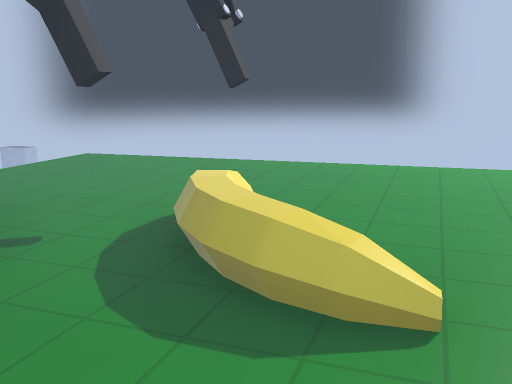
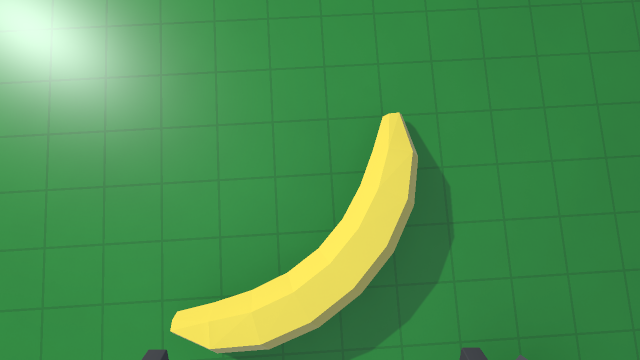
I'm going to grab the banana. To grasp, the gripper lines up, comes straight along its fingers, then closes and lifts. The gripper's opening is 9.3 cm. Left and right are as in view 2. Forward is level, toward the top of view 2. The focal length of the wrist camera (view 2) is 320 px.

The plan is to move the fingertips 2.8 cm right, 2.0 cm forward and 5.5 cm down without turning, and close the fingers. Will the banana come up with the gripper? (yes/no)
no

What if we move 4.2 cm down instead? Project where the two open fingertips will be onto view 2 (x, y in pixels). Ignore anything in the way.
[211, 318] and [418, 317]

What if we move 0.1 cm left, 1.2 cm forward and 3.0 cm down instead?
[201, 297] and [423, 296]
